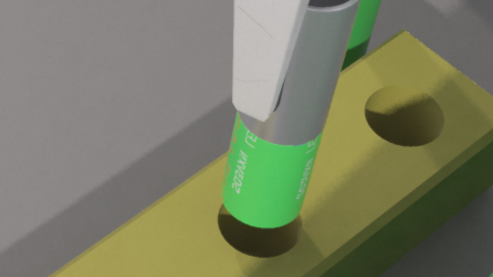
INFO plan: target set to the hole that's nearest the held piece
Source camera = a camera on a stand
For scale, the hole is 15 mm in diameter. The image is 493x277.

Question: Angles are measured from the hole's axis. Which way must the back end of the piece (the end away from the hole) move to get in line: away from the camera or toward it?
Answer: Toward it
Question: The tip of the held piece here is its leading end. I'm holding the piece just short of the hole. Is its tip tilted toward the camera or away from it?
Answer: Toward the camera.
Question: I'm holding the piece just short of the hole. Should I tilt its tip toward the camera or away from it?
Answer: Away from the camera.
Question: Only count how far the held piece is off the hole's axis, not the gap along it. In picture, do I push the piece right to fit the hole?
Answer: Yes
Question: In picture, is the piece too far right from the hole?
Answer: No
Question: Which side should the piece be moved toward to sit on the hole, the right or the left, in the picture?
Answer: right
